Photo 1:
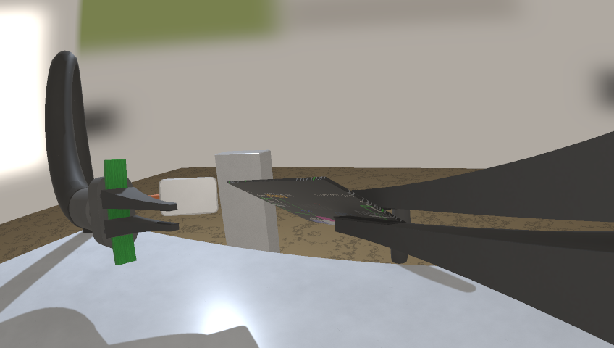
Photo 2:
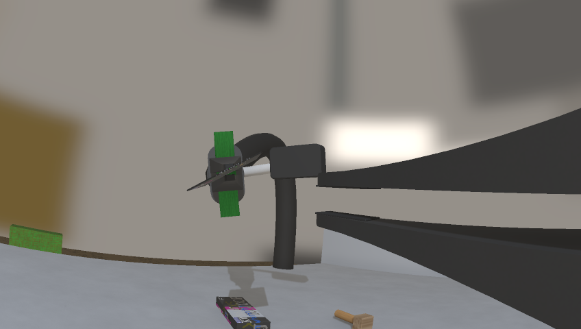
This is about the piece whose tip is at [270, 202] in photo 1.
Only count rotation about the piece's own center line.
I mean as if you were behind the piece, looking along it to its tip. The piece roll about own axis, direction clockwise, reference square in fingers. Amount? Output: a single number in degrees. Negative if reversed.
22
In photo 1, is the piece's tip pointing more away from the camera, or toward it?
away
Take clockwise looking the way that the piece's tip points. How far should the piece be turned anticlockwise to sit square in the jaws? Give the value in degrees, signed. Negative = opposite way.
22
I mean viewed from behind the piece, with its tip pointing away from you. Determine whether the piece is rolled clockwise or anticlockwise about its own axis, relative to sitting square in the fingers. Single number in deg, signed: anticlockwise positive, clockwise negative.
-22
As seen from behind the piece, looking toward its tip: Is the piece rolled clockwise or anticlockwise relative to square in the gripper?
clockwise
